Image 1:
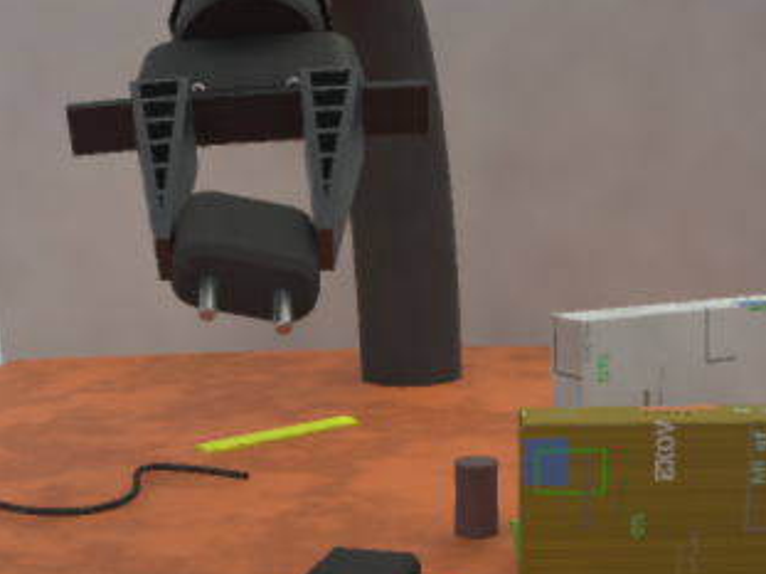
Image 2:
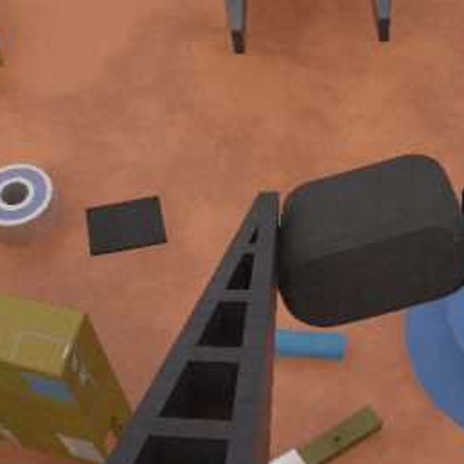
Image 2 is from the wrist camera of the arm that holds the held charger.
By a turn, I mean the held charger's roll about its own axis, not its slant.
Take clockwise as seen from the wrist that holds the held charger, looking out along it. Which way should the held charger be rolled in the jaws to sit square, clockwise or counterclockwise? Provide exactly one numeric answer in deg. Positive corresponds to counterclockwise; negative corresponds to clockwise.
-17

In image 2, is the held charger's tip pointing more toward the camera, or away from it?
Away

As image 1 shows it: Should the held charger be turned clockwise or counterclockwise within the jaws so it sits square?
Counterclockwise

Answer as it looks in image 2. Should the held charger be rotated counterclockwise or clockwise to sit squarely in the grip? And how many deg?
Clockwise, 17°

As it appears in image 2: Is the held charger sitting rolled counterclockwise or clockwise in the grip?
Counterclockwise
